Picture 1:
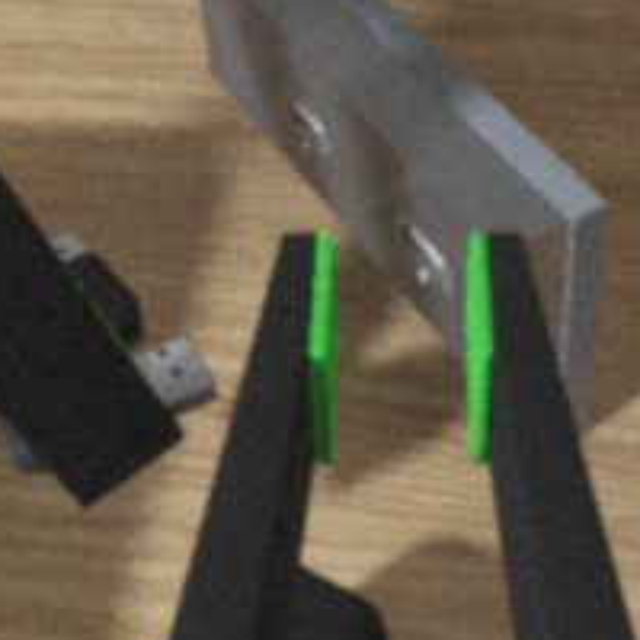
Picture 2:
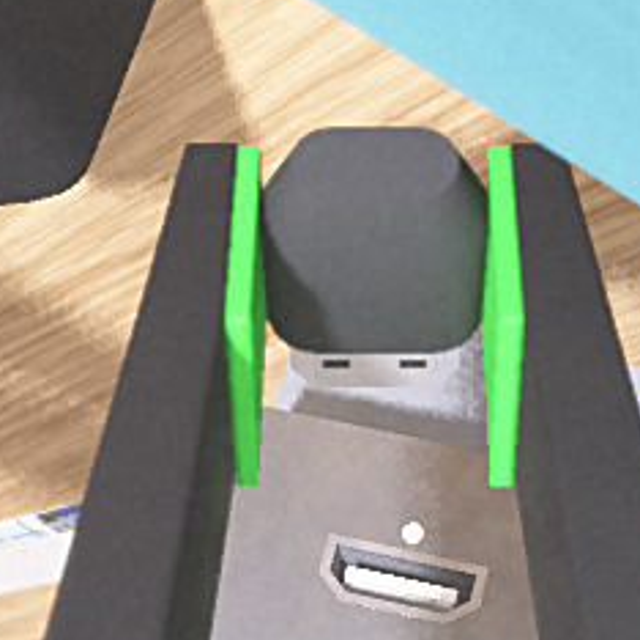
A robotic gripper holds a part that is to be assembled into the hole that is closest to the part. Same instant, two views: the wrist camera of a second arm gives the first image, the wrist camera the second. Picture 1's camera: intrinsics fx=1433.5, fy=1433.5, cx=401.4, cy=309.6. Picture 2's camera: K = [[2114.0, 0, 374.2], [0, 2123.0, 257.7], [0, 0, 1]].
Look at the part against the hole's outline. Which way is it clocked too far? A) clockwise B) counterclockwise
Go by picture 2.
B
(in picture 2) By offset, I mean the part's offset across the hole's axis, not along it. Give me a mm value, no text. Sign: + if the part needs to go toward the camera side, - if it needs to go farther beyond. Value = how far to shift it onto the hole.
1.9
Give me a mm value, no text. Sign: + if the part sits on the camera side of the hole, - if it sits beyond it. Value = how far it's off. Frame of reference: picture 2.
-1.9
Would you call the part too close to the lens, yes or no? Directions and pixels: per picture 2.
No
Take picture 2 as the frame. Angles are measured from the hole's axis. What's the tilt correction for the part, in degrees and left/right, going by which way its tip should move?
2° right
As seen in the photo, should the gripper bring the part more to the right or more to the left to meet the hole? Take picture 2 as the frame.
It should bring it more to the right.
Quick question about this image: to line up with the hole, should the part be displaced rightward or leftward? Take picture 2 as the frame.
It should be displaced rightward.
